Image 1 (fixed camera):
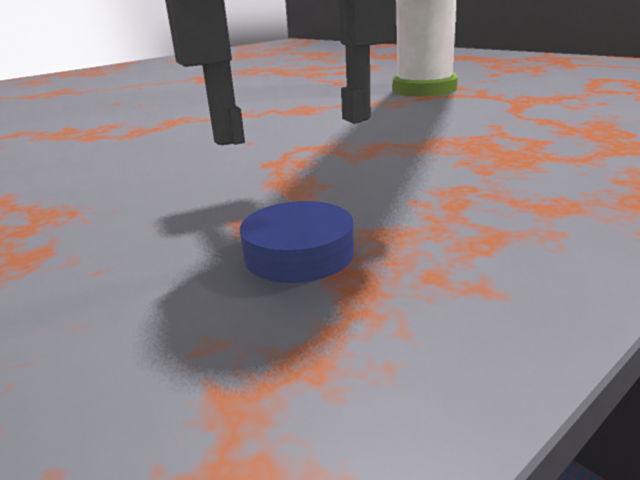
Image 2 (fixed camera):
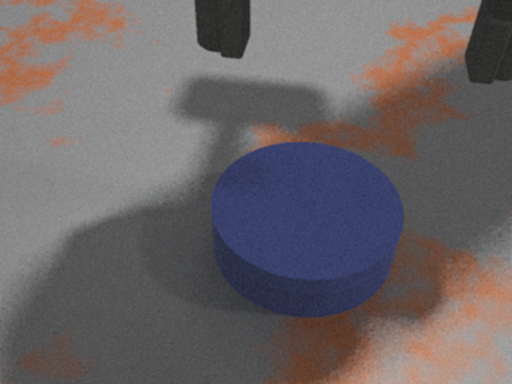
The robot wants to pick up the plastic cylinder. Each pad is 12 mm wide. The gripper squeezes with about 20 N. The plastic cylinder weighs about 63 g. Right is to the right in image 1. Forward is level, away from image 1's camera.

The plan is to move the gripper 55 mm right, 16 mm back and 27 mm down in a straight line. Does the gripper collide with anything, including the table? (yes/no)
no
